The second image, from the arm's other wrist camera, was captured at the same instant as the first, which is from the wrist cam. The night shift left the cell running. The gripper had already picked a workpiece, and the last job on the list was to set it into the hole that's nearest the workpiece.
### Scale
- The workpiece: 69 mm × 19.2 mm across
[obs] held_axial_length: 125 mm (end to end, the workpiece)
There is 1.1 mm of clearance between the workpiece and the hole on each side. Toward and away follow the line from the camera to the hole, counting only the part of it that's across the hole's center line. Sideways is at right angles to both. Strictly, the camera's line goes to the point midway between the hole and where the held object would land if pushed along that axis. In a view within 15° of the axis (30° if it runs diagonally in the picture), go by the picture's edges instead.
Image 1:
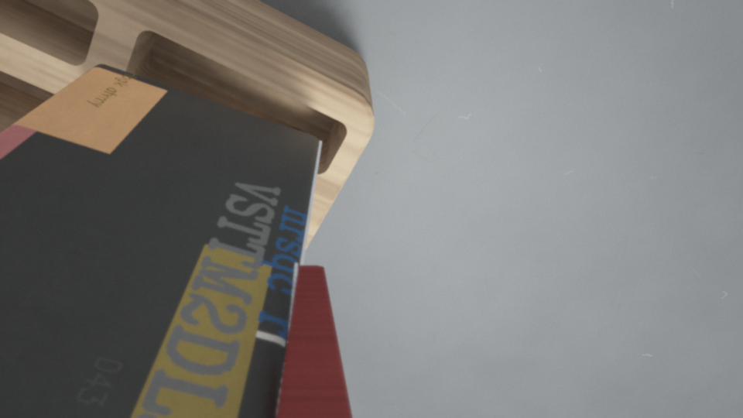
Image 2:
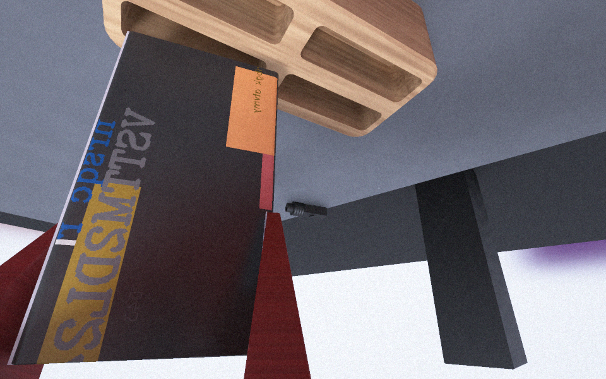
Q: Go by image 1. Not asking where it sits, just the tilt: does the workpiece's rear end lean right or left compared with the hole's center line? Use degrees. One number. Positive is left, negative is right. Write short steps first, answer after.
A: Tip at x=205, y=129
50 mm back along its center line: x=156, y=208
If it were straight, that would be at x=164, y=213
The difference has a component of 9.1 px left
At about 4.52 px/mm, that's 9.1 / 4.52 = 2.0 mm
Its rear end leans asin(2.0 / 50) = 2° that way, so its tip points right
=> 2
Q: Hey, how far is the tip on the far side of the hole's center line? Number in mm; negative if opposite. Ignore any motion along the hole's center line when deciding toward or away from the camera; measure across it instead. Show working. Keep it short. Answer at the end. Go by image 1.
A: Image 1: tip at x=205, y=129, hole at x=238, y=107
Image 2: tip at x=208, y=67, hole at x=198, y=50
Let g be the gap along the axis, d the offset away from image 1's camera, and s the offset to the right in image 1
s ≈ -6.4 mm
In image 1 it looks 10.1 mm out along the axis: 0.39 g + 0.92 d + 0.04 s = 10.1
In image 2 it looks 5.8 mm out along the axis: 0.67 g - 0.74 d = 5.8
Solving: g = 14.4 mm, d = 5.2 mm
=> 5.2
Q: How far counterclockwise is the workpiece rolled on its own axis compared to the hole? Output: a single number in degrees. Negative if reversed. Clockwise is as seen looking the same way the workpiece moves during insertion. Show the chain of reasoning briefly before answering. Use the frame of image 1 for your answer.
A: Across its tip, its midline runs from x=90, y=91 to x=313, y=165
Matched to the hole, that would run from x=93, y=77 to x=308, y=177
So it's rolled about 8° counterclockwise
=> 8
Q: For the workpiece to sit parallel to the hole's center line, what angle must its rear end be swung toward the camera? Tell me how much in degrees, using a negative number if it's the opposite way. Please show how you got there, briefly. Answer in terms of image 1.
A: Tip at x=205, y=129
50 mm back along its center line: x=156, y=208
If it were straight, that would be at x=164, y=213
The difference has a component of 2.1 px toward the camera
At about 3.57 px/mm, that's 2.1 / 3.57 = 0.6 mm
Its rear end leans asin(0.6 / 50) = 1° that way, so its tip points away from the camera
=> -1
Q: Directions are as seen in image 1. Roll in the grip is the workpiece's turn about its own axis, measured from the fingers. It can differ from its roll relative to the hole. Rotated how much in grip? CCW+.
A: -20°
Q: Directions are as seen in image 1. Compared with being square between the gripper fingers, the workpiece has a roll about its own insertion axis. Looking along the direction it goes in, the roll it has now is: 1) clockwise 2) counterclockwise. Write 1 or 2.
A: 1
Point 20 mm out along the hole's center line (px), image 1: x=228, y=131
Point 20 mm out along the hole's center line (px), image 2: x=190, y=78
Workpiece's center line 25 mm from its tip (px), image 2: x=201, y=107
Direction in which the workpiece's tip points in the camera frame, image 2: [0.00, -0.91, 0.42]
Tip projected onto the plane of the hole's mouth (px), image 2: x=212, y=48
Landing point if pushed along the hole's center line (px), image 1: x=214, y=112
